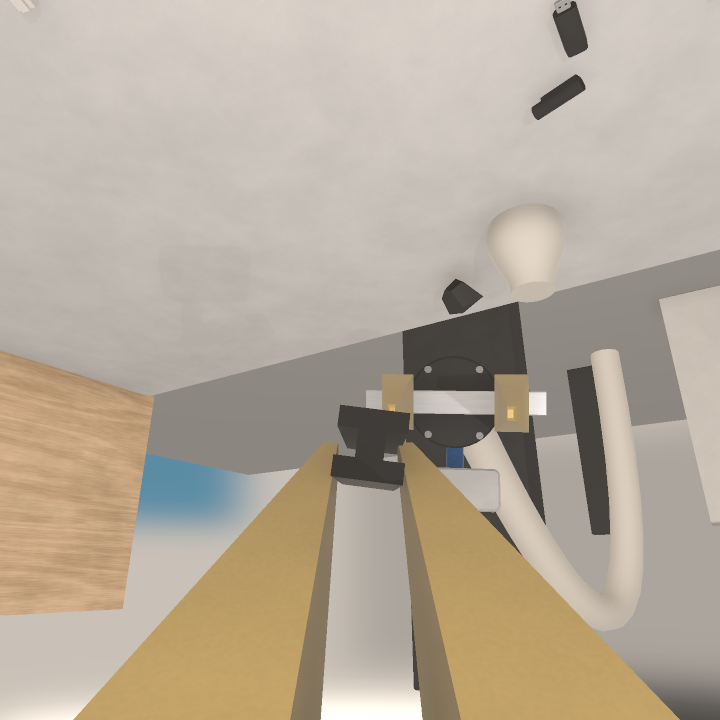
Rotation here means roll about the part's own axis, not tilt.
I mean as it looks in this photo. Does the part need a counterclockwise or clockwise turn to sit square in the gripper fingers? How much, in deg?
7.4° counterclockwise

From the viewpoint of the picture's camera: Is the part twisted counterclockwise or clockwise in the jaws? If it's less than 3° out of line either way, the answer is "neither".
clockwise

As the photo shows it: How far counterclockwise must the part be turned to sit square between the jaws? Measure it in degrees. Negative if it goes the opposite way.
7.4

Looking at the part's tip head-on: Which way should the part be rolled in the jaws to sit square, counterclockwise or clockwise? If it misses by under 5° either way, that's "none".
clockwise
